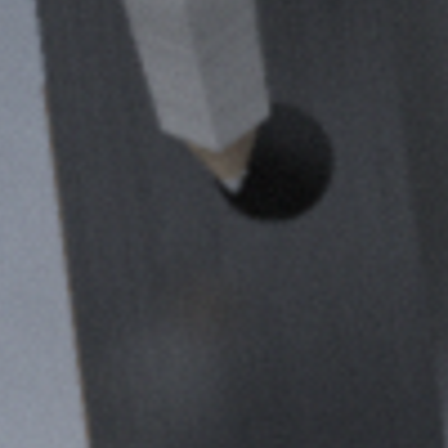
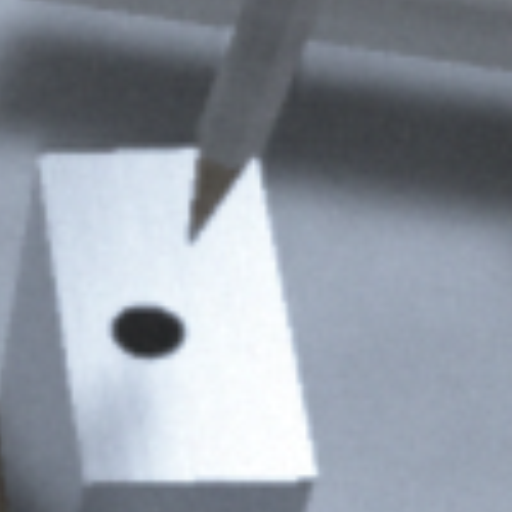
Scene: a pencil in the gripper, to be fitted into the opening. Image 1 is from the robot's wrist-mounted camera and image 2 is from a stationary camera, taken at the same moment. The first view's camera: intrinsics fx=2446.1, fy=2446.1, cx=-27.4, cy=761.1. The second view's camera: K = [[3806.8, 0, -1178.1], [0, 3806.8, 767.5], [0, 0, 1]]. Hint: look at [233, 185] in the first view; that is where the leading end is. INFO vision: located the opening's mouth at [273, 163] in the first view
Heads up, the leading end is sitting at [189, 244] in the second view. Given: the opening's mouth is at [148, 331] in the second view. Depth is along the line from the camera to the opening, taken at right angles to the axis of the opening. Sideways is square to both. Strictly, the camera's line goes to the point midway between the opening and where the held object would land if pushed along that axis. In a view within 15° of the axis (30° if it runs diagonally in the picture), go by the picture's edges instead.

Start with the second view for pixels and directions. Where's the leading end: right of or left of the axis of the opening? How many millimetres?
right, 2 mm
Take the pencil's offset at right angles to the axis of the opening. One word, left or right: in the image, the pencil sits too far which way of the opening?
right
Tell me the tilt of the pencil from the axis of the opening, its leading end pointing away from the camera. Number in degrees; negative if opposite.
2
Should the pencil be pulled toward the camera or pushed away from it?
pulled
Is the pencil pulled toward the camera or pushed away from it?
pushed
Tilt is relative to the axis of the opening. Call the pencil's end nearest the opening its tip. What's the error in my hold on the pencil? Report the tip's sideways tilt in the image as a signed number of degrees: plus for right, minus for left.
-6°
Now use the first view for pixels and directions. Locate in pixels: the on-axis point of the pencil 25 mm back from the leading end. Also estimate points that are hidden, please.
[203, 49]
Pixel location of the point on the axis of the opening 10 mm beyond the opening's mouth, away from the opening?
[278, 122]
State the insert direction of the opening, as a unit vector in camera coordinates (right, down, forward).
[0.09, 0.04, 1.00]
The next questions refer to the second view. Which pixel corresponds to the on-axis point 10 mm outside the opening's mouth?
[160, 274]
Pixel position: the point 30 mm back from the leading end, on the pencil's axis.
[256, 70]
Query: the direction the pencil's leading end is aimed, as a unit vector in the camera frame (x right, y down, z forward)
[0.06, 0.52, 0.85]
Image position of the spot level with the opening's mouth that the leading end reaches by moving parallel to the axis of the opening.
[175, 304]
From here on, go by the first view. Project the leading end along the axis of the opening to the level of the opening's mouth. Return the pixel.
[231, 224]
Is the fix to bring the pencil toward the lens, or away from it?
Away from the lens, 5 mm.
